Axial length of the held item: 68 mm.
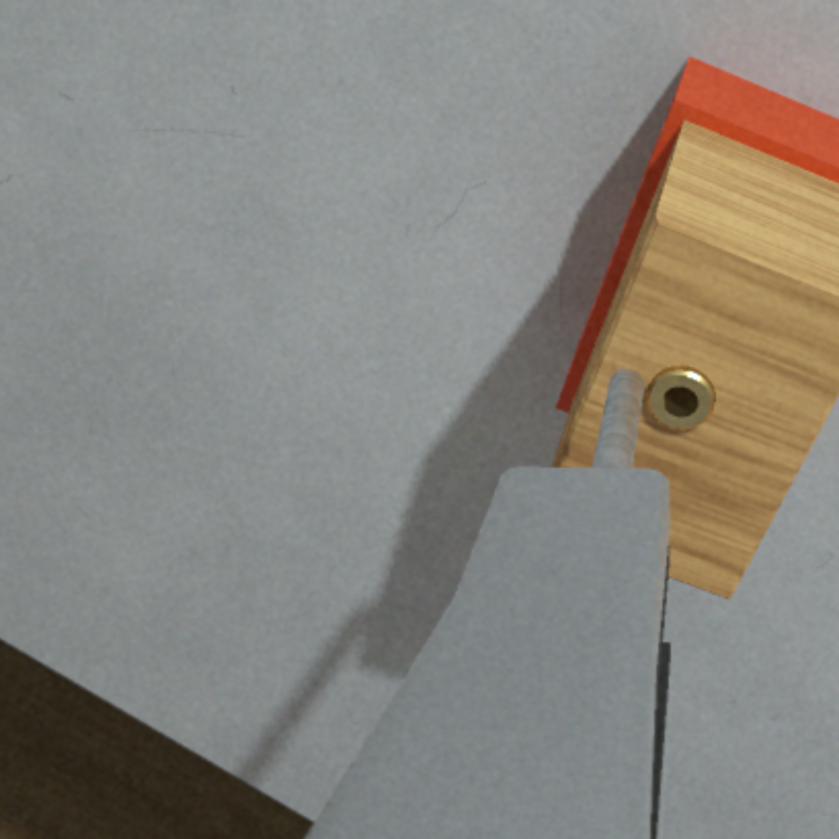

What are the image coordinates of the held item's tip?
(626, 385)

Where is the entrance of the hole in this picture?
(680, 401)

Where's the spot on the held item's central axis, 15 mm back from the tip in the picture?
(616, 445)

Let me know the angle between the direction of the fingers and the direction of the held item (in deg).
0°

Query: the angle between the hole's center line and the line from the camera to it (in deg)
31°

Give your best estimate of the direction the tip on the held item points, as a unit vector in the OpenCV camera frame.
[0.02, -0.48, 0.88]

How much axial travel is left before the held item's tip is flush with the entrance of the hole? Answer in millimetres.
10.7 mm

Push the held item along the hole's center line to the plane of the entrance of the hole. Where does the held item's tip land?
(638, 341)

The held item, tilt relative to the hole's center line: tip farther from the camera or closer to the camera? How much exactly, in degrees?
farther, 5°

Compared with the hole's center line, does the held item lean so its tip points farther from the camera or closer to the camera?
farther

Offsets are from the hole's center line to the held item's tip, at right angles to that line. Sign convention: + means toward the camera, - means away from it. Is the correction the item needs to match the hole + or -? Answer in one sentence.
The correction is -.

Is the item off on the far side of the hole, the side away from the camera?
No
